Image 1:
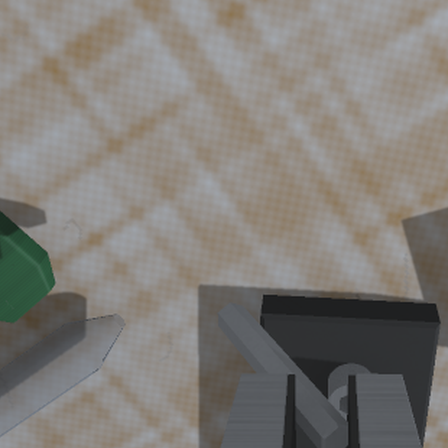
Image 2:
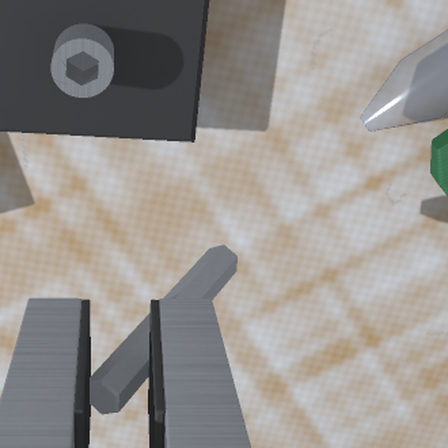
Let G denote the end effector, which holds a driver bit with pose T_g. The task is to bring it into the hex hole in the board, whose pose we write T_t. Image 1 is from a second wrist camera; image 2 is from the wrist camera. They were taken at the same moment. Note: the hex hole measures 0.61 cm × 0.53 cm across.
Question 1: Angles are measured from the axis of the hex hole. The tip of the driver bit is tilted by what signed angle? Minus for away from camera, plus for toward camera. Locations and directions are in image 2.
-3°

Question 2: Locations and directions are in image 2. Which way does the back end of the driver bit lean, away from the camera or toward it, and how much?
Toward the camera, 3 degrees.

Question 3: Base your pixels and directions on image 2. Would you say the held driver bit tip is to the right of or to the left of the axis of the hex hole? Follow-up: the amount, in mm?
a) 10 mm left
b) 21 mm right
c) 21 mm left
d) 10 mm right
b

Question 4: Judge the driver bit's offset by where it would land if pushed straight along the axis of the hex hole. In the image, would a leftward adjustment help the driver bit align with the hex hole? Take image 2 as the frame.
Yes

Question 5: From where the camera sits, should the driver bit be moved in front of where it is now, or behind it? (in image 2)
in front

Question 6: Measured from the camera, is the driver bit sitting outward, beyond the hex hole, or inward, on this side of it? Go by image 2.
Outward

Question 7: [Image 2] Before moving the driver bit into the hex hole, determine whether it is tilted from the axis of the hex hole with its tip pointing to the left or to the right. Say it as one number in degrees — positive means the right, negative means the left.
29

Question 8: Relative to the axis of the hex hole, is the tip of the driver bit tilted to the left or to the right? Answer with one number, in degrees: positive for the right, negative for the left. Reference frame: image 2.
29
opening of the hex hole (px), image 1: (351, 404)
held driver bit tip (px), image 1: (230, 315)
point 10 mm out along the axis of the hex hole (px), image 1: (353, 434)
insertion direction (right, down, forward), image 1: [-0.01, -0.43, 0.90]
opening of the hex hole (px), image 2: (82, 68)
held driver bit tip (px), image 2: (223, 258)
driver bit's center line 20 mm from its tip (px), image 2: (171, 318)
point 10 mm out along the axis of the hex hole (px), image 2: (79, 90)
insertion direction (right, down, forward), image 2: [-0.01, -0.42, 0.91]
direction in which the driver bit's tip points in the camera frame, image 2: [0.47, -0.36, 0.81]
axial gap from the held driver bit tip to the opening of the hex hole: 12 mm
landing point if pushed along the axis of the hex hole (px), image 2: (217, 223)
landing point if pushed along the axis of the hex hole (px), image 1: (236, 285)
